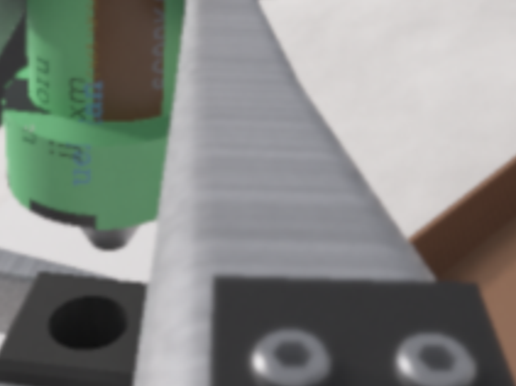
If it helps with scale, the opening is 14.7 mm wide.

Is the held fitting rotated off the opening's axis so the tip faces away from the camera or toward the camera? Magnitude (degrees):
Away, 0.9°
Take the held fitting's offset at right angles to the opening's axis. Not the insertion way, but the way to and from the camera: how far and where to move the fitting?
8 mm closer to the camera
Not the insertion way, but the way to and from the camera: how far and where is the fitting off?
8 mm too far from the camera
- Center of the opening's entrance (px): (88, 322)
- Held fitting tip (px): (110, 238)
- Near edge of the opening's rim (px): (88, 350)
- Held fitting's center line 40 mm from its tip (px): (110, 45)
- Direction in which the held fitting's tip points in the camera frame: [-0.06, 0.94, 0.34]
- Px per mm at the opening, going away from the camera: 3.8
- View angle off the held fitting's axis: 53.5°
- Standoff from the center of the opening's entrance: 12 mm
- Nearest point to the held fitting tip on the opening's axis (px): (88, 267)
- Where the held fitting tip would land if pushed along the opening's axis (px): (110, 290)
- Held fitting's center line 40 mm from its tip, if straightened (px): (111, 44)
